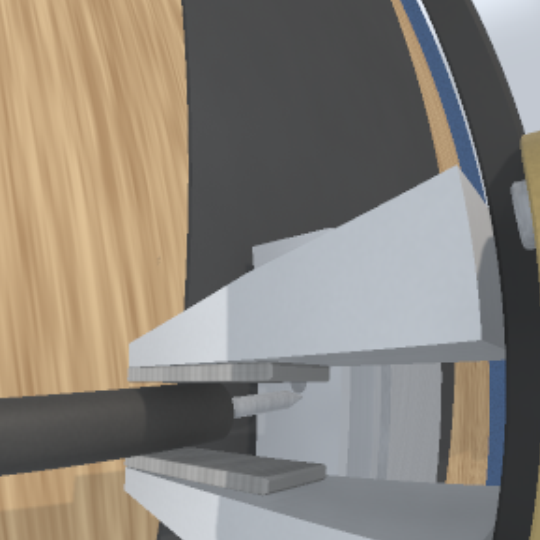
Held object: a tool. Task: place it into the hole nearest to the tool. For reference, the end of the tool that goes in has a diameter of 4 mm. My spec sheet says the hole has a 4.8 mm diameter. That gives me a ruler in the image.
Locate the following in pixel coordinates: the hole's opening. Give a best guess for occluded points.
x=298, y=383
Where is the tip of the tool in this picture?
x=301, y=396
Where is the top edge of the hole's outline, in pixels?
x=297, y=373
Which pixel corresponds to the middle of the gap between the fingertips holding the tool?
x=160, y=416
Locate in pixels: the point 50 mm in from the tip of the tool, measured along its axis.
x=120, y=423
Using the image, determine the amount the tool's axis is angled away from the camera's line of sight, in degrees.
36°
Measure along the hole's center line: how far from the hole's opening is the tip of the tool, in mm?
6.4 mm
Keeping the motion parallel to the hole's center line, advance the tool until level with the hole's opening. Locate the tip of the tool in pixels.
x=315, y=395
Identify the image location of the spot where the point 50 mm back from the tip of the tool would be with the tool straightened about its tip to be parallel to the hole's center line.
x=127, y=410
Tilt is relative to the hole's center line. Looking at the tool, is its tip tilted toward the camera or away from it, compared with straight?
toward
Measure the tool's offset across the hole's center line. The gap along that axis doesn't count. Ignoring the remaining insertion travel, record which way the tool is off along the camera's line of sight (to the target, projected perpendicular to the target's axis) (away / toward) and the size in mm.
Toward, 4.9 mm
